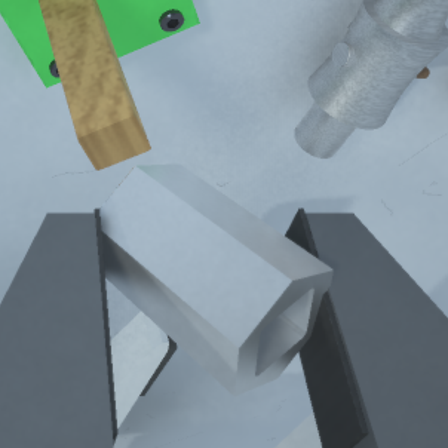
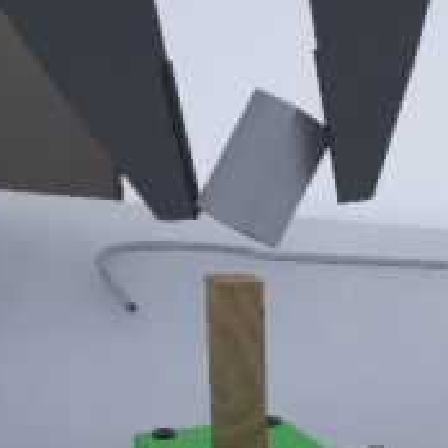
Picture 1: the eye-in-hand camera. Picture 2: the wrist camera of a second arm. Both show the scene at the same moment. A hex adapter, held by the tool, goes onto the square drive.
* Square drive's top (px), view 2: (234, 278)
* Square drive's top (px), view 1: (115, 144)
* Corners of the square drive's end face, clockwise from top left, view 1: (76, 138), (134, 115), (152, 149), (96, 171)
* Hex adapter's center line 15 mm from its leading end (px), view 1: (212, 275)
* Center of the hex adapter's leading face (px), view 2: (235, 228)
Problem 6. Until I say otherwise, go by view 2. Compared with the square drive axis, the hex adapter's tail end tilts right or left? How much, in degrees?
27° right
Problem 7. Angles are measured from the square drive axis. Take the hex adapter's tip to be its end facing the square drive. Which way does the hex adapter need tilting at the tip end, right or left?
Right
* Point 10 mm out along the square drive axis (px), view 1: (132, 196)
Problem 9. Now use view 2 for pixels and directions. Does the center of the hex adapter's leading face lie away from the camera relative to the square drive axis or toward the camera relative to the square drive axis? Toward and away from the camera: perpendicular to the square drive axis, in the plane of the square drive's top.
Toward
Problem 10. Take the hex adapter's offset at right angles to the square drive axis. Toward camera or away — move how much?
3.5 mm away from the camera.
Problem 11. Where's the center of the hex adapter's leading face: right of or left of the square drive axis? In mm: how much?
0.4 mm right
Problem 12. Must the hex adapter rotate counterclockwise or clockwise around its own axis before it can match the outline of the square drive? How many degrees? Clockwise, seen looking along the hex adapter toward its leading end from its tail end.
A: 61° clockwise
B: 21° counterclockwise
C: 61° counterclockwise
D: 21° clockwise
B
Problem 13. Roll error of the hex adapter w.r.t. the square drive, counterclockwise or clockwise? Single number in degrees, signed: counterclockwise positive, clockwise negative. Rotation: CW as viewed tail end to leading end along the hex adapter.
-21
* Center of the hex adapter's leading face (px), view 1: (135, 214)
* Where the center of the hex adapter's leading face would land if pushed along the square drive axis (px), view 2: (236, 281)
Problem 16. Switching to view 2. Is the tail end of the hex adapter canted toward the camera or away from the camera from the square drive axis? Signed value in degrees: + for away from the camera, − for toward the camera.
10
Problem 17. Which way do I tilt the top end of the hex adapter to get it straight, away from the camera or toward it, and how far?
Toward the camera, 10 degrees
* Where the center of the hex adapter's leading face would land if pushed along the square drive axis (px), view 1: (117, 157)
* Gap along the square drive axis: 10.9 mm
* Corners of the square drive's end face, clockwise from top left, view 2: (203, 274), (248, 273), (265, 281), (219, 283)
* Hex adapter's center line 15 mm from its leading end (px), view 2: (268, 163)
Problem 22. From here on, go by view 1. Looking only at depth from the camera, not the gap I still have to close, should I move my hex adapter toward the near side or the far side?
Toward the near side.
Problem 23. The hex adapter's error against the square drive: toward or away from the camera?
Away
